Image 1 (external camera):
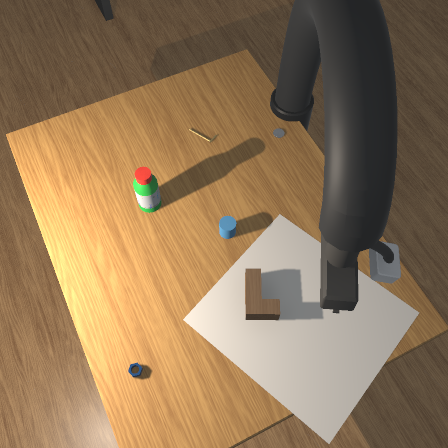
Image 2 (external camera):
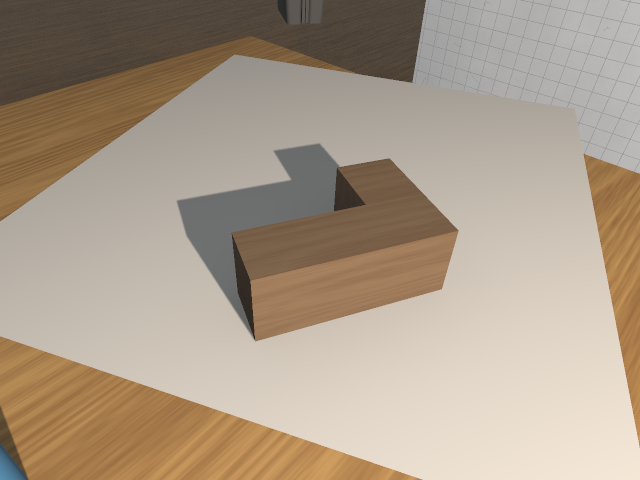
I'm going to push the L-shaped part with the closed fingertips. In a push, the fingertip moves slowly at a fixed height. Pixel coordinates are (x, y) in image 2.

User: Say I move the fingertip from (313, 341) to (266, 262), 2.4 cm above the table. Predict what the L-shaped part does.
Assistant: It slides, and turns clockwise by about 25° (seen from above).
